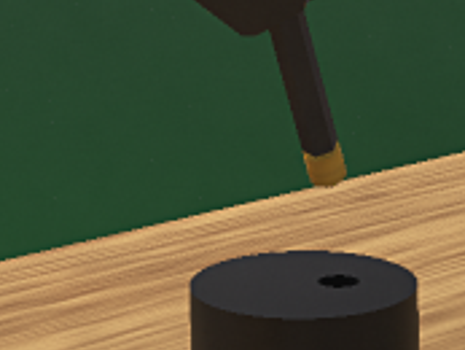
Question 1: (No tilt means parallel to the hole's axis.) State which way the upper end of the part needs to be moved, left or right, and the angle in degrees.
Right, 11 degrees
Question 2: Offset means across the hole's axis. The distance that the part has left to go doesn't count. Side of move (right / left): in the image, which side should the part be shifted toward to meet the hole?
Right
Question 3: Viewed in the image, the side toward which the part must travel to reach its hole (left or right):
Right
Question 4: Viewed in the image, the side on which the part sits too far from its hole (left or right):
Left
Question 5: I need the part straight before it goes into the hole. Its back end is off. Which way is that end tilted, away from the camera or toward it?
Toward the camera.
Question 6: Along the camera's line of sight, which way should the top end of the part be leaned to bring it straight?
Away from the camera
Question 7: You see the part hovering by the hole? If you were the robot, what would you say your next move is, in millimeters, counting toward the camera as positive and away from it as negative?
+3 mm
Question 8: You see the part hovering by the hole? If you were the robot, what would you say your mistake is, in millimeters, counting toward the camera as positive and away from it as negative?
-3 mm
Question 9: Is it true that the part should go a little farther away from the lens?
No
